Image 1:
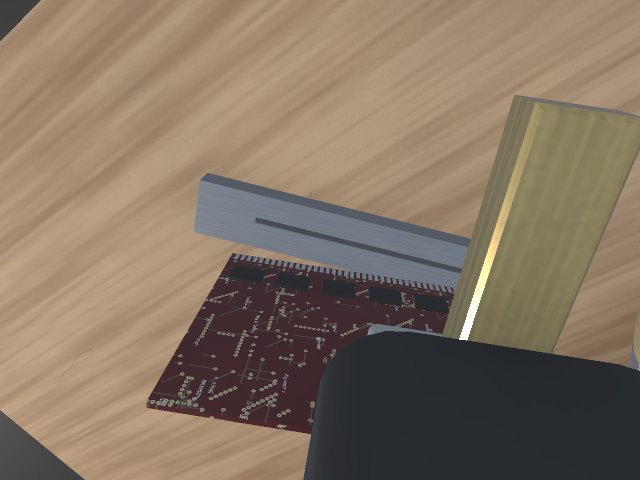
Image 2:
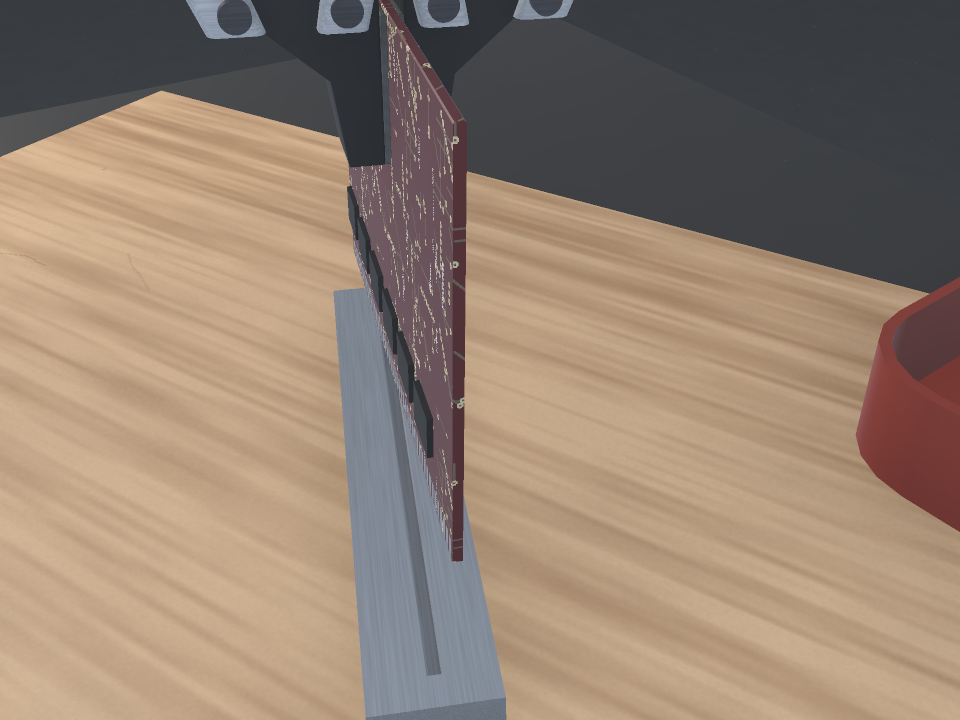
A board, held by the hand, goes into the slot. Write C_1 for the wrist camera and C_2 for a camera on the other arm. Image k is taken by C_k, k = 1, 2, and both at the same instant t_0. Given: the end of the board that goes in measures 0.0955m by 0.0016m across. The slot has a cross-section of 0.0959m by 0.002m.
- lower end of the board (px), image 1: (374, 277)
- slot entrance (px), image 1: (380, 251)
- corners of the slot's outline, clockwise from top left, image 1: (261, 219), (500, 278), (498, 283), (260, 223)
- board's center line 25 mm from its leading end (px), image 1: (378, 319)
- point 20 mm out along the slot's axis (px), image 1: (383, 278)
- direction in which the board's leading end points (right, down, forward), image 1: [0.07, -0.40, 0.91]
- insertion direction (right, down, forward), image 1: [0.09, -0.43, 0.90]
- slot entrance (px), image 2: (405, 471)
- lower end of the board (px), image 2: (397, 376)
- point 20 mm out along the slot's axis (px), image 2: (398, 388)
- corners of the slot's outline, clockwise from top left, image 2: (381, 340), (390, 339), (439, 661), (426, 663)
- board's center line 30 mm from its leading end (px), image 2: (392, 230)
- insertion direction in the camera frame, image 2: [0.02, 0.82, 0.58]
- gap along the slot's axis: 20.5 mm
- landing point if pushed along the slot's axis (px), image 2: (404, 461)
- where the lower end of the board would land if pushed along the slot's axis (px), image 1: (373, 249)
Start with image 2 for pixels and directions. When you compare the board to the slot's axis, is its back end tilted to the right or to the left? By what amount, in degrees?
right, 2°
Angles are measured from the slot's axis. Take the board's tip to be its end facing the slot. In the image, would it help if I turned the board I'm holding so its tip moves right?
Yes
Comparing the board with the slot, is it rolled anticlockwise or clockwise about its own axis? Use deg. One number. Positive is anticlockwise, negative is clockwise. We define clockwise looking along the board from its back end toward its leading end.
6
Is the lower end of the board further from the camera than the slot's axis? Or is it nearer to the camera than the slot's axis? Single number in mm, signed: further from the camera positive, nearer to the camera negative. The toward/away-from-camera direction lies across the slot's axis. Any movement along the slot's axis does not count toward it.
2.9
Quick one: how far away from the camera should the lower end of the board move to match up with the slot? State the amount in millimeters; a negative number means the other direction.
-2.9
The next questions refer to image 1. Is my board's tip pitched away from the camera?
Yes.
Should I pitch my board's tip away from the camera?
No.
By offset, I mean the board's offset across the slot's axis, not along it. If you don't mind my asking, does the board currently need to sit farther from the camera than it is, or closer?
farther
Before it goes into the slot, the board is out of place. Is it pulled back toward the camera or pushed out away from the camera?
Pulled back
